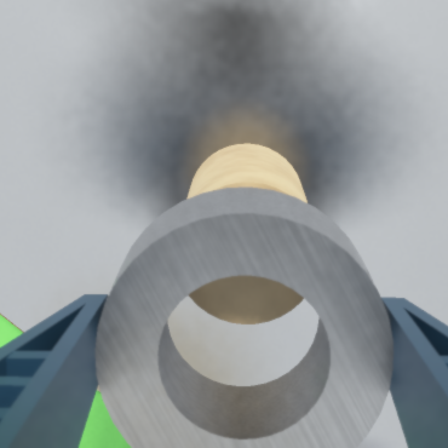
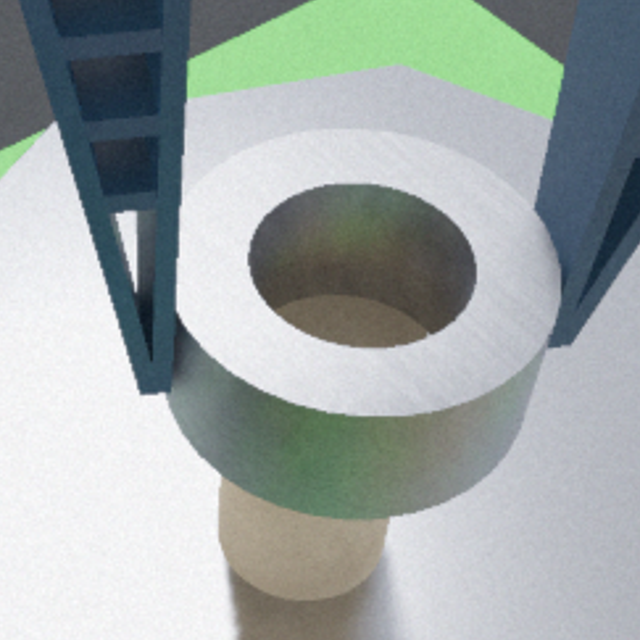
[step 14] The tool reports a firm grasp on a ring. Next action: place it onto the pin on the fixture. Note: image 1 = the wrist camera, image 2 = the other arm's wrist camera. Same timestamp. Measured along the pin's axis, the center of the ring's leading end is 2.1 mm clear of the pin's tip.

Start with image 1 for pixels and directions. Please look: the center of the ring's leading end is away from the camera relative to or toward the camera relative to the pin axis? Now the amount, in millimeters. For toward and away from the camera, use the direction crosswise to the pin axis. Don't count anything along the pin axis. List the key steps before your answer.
Image 1: leading end at (243, 314), pin at (247, 254)
Image 2: leading end at (343, 372), pin at (328, 327)
Let g be the gap along the axis, d the offset away from image 1's camera, and s the offset to the right in image 1
s ≈ -0.7 mm
In image 1 it looks 7.7 mm out along the axis: 0.26 g + 0.96 d + 0.01 s = 7.7
In image 2 it looks -3.9 mm out along the axis: 0.68 g - 0.69 d + 0.25 s = -3.9
Solving: g = 2.1 mm, d = 7.5 mm
Answer: Away, 7.5 mm

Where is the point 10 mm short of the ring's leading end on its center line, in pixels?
(243, 343)

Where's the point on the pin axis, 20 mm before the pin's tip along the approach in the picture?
(248, 303)

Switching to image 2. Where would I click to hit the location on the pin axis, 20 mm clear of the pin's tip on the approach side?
(350, 172)

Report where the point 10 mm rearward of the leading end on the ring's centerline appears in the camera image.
(355, 299)

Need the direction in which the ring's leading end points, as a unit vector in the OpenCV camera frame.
[-0.01, 0.59, 0.81]

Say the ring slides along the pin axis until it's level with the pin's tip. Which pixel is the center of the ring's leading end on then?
(341, 387)

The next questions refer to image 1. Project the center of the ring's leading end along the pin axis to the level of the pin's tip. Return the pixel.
(243, 309)
